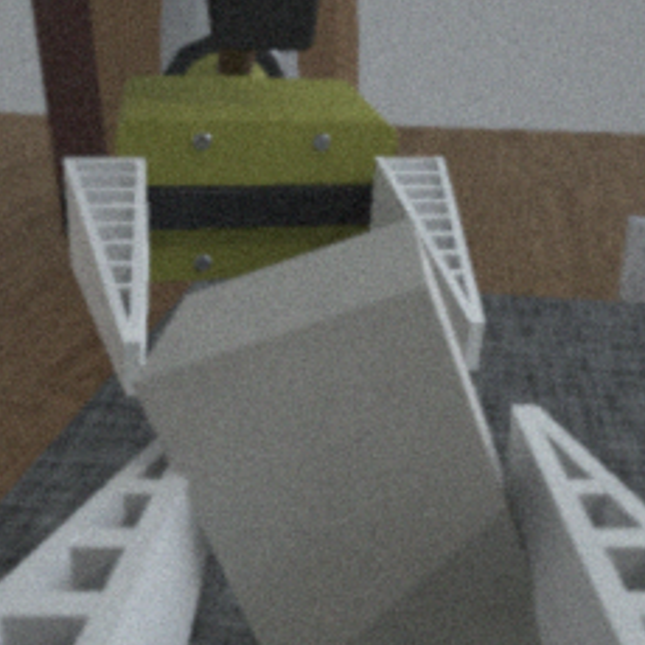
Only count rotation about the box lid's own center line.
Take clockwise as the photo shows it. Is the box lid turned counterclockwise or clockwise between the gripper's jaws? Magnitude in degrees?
counterclockwise, 20 degrees
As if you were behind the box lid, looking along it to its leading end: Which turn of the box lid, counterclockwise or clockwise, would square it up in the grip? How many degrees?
clockwise, 20 degrees
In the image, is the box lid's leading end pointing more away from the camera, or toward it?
away
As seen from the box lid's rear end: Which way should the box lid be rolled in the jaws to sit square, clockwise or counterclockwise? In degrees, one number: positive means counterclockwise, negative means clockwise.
-20
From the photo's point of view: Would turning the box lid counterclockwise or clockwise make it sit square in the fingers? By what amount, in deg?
clockwise, 20 degrees
